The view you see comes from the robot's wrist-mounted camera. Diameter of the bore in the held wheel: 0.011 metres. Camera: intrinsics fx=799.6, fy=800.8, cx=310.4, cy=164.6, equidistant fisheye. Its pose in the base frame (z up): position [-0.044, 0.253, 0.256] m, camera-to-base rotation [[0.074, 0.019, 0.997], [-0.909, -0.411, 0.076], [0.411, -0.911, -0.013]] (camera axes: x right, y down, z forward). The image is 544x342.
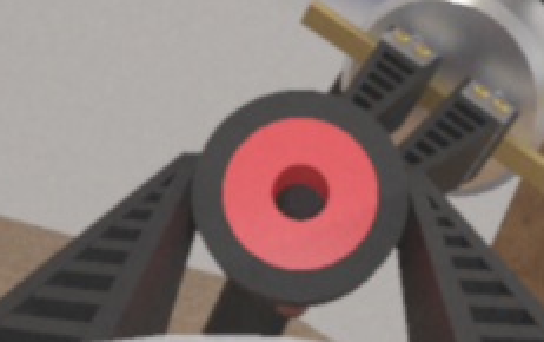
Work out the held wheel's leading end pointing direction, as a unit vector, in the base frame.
[0.97, 0.00, -0.25]

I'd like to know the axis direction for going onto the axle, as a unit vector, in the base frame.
[0.94, -0.03, -0.35]

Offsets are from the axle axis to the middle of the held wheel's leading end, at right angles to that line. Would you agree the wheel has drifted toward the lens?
Yes

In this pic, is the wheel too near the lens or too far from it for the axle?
Too near

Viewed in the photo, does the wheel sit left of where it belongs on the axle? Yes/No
Yes

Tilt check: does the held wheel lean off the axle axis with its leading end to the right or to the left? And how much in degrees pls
Right, 0.3°

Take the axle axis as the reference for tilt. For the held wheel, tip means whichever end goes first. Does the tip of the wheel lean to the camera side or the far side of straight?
It leans to the far side, by 6.2°.

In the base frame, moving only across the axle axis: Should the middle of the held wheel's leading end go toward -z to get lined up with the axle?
No

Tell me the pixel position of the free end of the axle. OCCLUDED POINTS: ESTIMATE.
[305, 198]

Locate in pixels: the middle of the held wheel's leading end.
[299, 209]

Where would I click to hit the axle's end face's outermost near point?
[303, 215]

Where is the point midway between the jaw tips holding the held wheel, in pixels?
[300, 194]

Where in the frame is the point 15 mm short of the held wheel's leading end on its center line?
[300, 193]

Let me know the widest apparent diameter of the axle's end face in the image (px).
35 px

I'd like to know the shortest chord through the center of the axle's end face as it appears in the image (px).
33 px

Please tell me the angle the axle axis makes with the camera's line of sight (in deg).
18.2°

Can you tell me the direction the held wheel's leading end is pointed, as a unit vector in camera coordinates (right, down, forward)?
[-0.03, 0.25, 0.97]

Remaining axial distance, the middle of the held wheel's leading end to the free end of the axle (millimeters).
3 mm

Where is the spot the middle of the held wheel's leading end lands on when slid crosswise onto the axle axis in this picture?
[305, 194]

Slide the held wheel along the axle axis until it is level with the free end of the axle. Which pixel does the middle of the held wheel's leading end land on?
[298, 213]

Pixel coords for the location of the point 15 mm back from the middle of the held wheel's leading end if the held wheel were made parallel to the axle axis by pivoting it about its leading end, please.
[301, 185]
